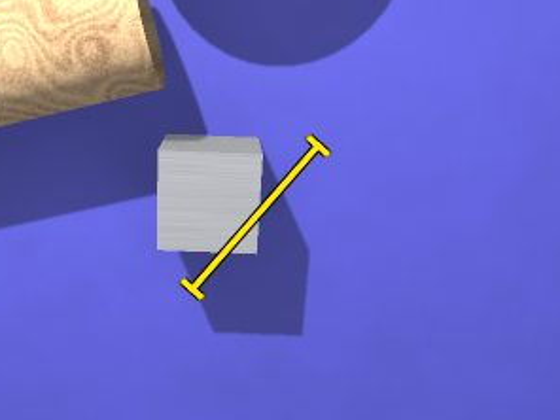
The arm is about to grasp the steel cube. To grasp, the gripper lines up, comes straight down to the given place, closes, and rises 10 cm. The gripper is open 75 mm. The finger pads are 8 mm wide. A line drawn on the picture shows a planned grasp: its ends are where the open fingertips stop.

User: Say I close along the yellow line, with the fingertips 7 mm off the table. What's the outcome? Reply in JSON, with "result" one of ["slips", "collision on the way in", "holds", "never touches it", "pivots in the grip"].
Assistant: {"result": "slips"}
